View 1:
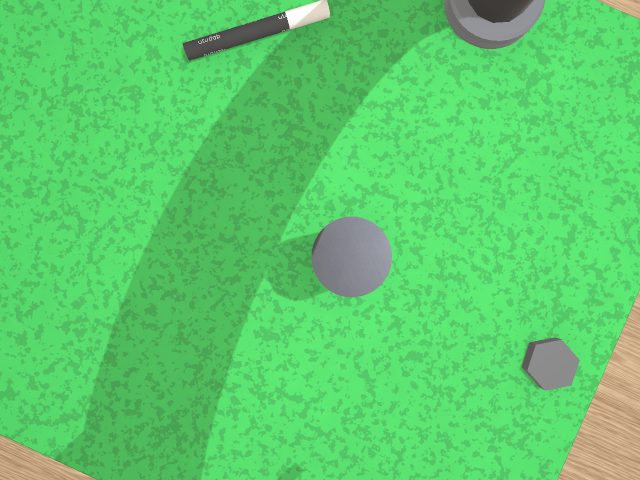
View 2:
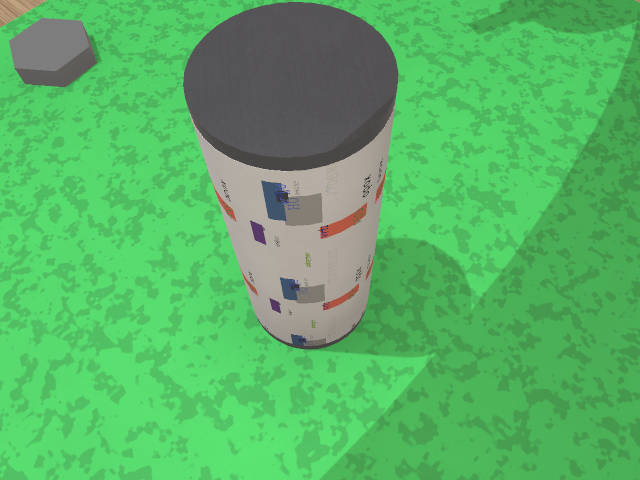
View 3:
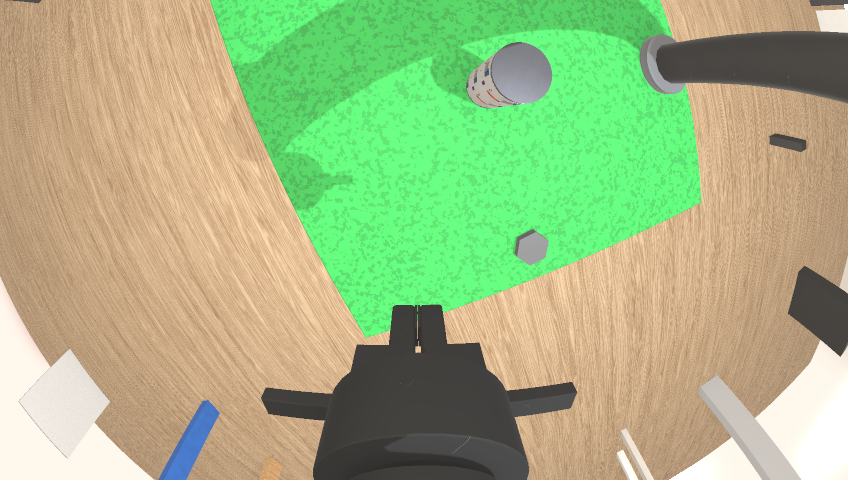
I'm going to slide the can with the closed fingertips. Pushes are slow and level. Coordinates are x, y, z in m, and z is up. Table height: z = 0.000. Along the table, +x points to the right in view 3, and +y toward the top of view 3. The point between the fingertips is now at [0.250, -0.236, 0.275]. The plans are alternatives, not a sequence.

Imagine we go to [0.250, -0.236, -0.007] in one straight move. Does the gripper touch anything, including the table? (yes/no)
yes

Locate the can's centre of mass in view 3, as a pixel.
[501, 81]

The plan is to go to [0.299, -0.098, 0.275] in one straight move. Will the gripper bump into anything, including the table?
No.

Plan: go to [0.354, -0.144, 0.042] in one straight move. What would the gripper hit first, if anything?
The can

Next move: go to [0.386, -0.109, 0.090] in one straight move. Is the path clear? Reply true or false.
false
